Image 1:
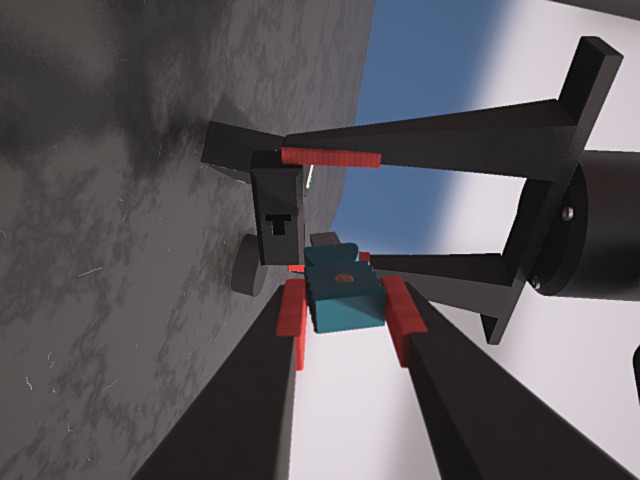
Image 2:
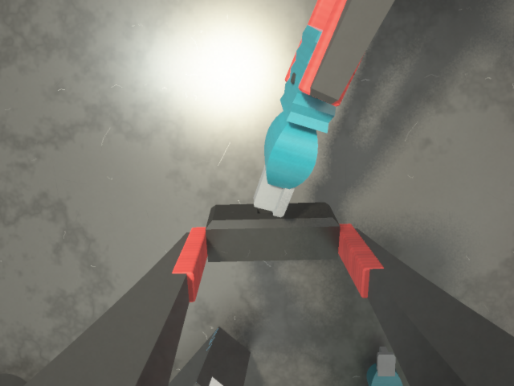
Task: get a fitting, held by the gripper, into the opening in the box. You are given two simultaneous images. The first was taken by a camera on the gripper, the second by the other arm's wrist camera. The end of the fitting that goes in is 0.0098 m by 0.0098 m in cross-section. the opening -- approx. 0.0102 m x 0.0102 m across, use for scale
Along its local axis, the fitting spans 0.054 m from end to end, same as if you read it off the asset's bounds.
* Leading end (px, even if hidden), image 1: (322, 243)
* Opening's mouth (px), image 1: (278, 225)
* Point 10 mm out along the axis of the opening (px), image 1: (276, 241)
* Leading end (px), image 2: (266, 207)
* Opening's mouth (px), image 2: (271, 210)
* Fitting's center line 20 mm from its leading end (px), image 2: (287, 152)
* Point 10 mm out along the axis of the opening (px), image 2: (270, 185)
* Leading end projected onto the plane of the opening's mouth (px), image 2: (267, 231)
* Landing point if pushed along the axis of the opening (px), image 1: (322, 229)
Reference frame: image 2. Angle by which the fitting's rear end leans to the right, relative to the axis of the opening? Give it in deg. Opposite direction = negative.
19
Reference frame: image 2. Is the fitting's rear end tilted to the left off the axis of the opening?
No
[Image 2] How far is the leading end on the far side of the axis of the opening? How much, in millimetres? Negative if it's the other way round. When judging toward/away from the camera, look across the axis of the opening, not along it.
-17.7
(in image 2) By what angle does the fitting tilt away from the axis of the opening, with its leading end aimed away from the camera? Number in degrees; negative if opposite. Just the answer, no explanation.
7
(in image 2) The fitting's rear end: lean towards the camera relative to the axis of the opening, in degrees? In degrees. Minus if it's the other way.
7
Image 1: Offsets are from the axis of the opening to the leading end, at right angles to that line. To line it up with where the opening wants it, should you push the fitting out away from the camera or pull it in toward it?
Pull in
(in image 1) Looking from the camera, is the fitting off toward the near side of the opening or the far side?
Far side
